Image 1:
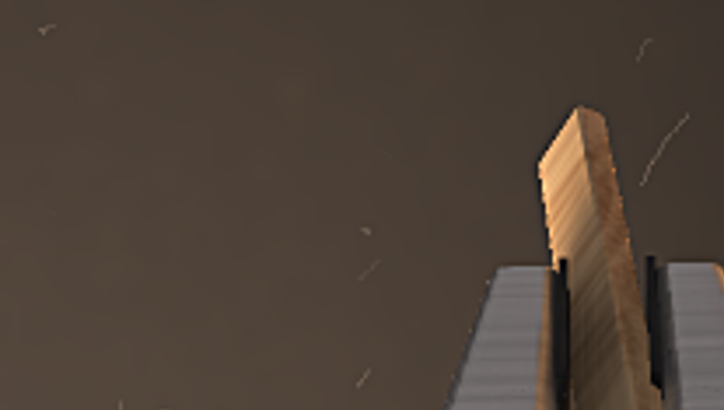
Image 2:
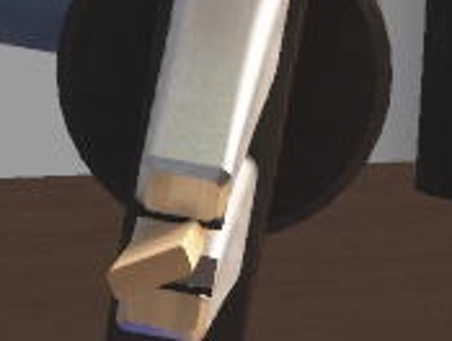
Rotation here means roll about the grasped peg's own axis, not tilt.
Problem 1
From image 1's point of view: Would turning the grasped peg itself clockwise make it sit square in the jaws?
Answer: No
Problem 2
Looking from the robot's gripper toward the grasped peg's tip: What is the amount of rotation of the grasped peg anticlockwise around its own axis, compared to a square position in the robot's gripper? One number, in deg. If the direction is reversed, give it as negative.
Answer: -31
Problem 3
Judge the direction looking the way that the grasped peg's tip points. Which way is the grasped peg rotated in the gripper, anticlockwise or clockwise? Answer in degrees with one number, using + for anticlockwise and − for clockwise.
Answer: -31
